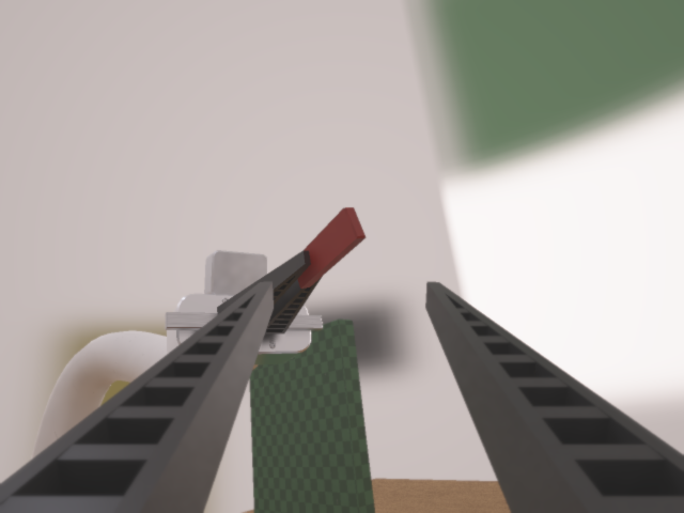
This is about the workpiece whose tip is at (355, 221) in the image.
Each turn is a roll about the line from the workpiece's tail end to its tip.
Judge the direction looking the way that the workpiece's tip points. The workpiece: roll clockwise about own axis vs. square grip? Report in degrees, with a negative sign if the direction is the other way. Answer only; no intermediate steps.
13

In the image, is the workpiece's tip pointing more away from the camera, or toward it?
Toward
